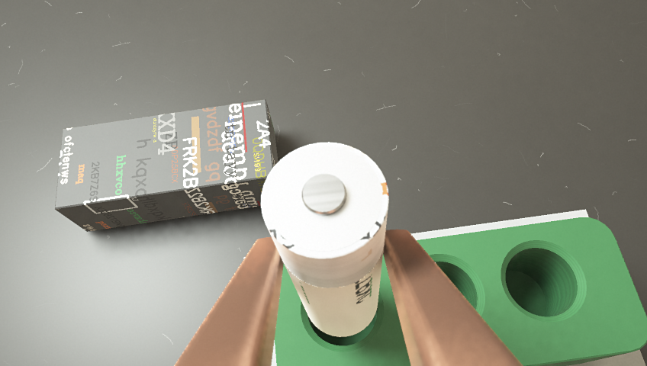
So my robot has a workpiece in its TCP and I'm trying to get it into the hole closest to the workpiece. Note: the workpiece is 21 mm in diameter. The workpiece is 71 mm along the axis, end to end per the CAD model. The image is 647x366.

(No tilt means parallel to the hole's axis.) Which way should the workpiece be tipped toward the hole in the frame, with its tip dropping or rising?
rising
